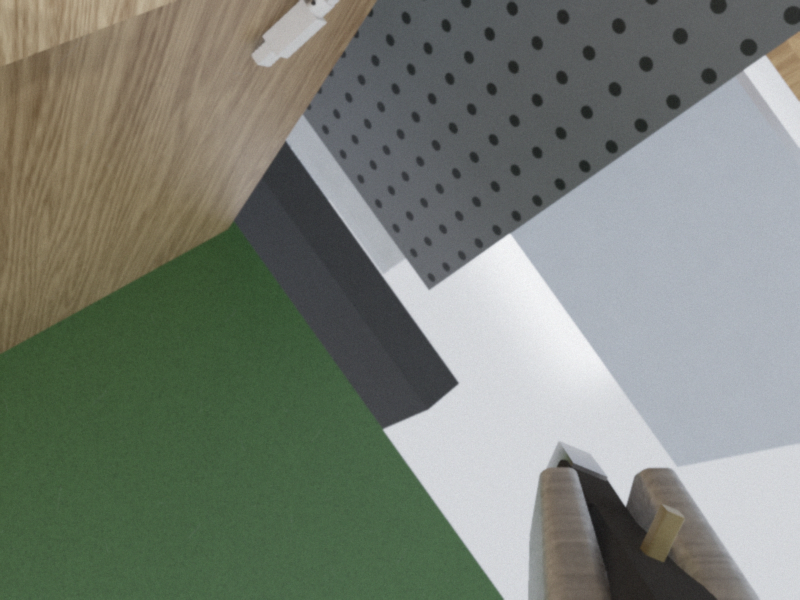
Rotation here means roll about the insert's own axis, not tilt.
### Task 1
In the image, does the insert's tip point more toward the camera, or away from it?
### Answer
Away
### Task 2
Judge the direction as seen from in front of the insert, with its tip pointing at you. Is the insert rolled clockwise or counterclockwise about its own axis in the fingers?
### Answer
Counterclockwise
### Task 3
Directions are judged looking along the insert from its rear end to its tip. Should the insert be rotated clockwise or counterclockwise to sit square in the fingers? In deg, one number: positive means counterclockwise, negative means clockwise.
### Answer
23
